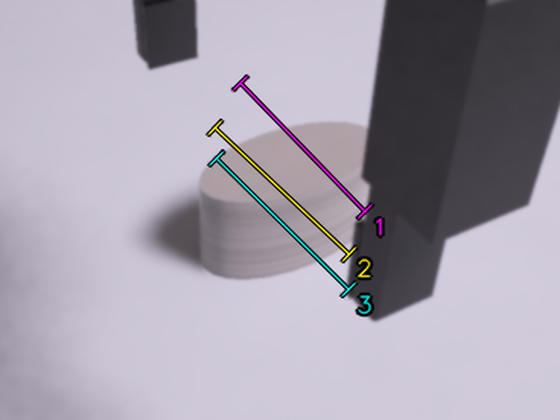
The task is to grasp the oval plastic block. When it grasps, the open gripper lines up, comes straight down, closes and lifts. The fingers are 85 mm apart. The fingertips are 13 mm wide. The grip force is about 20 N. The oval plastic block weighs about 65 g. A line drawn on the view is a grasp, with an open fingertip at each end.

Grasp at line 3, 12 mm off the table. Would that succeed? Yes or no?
Yes
